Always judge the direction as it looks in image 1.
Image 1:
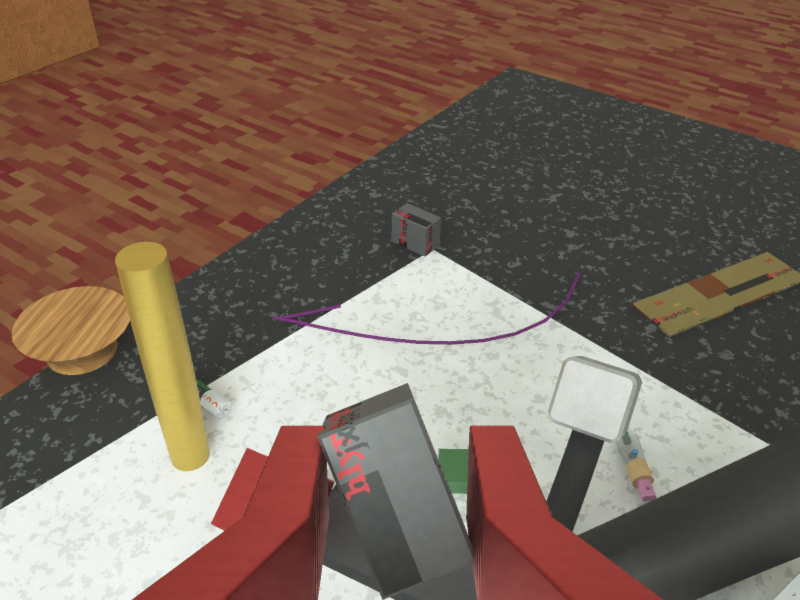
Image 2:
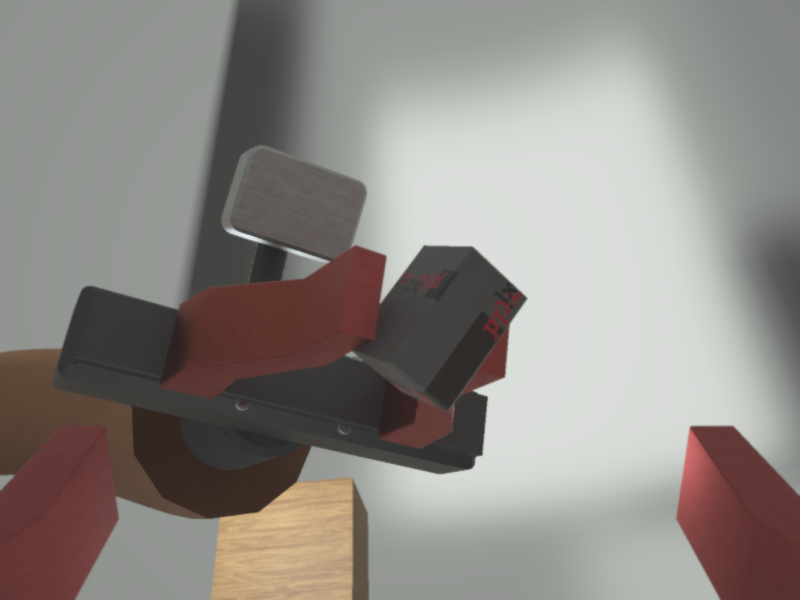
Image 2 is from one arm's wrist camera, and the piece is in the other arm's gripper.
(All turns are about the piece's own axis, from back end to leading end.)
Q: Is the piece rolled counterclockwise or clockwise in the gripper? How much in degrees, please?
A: 22 degrees counterclockwise
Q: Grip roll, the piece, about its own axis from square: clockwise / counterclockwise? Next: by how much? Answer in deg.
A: 22 degrees counterclockwise
